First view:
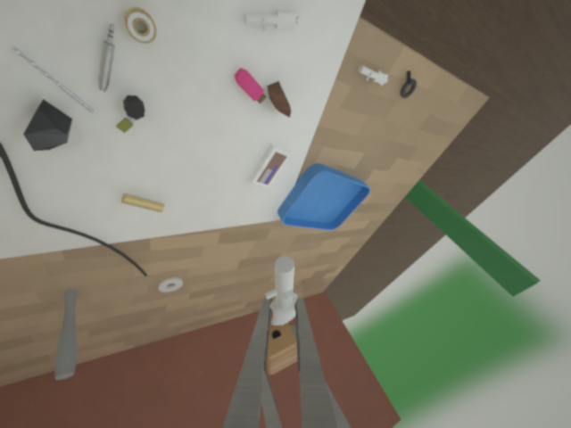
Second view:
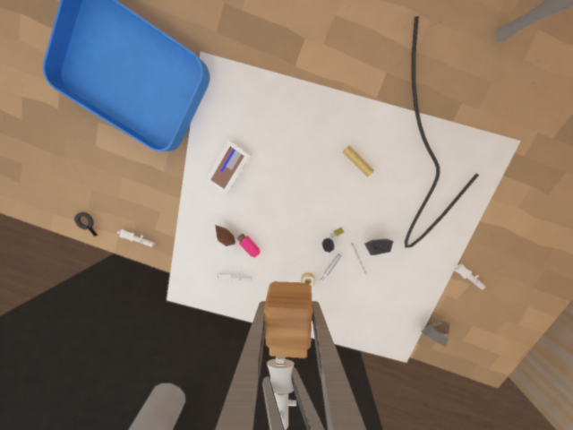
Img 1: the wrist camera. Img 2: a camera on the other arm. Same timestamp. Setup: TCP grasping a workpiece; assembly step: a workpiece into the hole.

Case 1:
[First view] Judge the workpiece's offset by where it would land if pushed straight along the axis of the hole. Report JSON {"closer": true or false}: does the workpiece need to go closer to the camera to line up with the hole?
{"closer": true}
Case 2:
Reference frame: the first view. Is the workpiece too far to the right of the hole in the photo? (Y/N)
Y
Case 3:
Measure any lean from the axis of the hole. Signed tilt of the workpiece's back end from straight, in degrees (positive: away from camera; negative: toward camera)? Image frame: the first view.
-2°
